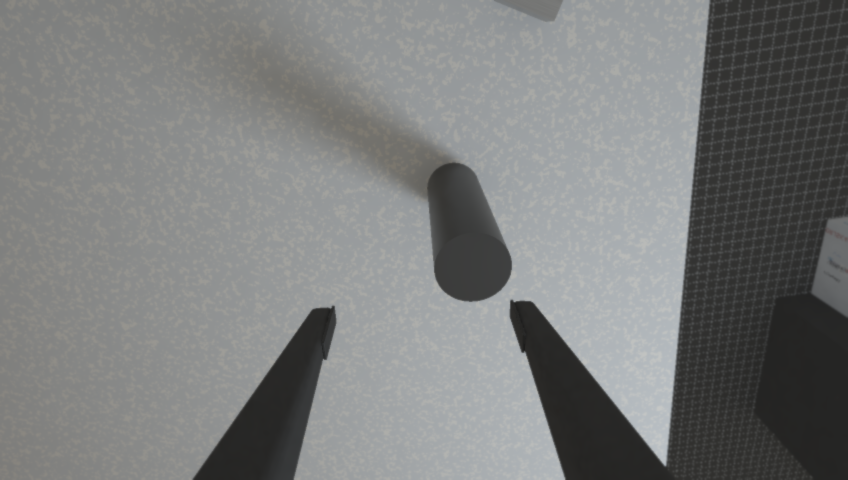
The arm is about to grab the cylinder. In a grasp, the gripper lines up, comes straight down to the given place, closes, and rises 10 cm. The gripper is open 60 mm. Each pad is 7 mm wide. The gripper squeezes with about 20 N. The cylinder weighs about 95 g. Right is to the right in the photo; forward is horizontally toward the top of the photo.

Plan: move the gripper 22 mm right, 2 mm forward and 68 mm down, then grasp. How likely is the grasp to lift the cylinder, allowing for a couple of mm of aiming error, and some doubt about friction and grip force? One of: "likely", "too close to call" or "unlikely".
too close to call

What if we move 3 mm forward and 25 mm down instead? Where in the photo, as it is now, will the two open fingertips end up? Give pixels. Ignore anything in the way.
[344, 272] and [498, 266]

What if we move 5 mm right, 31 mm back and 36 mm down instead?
[366, 326] and [500, 321]

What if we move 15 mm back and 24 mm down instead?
[347, 312] and [495, 307]

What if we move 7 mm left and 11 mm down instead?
[320, 297] and [484, 291]

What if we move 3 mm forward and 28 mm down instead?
[345, 267] and [497, 262]

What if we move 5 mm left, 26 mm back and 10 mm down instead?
[331, 357] and [486, 352]

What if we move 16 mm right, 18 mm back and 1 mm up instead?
[384, 357] and [550, 351]

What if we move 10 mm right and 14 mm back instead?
[365, 345] and [533, 340]
